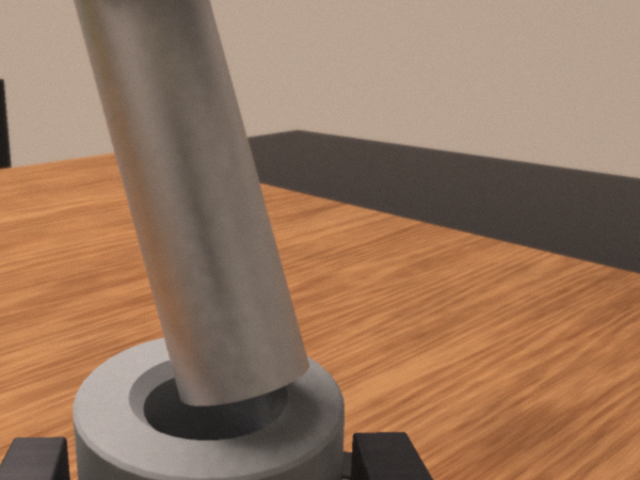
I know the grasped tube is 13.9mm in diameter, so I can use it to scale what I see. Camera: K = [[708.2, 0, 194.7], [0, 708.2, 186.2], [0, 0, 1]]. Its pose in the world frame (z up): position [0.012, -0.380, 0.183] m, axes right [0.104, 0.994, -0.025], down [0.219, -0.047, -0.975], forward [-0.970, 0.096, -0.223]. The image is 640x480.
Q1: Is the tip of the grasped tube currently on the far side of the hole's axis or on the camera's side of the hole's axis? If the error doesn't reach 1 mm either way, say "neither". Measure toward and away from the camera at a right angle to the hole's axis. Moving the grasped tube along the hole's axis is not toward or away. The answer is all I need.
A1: camera's side
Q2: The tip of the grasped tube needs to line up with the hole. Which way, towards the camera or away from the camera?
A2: away
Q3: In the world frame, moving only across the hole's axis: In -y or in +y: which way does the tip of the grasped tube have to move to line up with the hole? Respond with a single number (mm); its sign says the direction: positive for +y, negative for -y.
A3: -4
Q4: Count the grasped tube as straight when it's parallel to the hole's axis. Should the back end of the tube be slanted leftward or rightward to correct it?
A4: It should be slanted rightward.
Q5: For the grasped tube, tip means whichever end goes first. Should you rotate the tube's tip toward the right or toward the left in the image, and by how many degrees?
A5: Toward the left, 14°
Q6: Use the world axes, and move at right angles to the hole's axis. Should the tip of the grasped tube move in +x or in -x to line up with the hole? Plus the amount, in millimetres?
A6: -x, 3 mm
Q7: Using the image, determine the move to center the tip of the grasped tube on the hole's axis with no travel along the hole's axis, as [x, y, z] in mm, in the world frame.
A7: [-2.5, -3.6, 0.1]
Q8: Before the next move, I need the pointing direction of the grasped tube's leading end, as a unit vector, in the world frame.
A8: [0.26, 0.21, -0.94]
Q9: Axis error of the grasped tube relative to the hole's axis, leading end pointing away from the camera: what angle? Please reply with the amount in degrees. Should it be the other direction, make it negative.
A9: -16
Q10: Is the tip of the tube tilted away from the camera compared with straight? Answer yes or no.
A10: no
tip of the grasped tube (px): (244, 380)
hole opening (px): (208, 392)
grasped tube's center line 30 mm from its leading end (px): (169, 103)
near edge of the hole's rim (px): (206, 431)
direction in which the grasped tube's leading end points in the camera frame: [0.26, 0.96, -0.03]
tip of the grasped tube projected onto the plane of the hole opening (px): (244, 402)
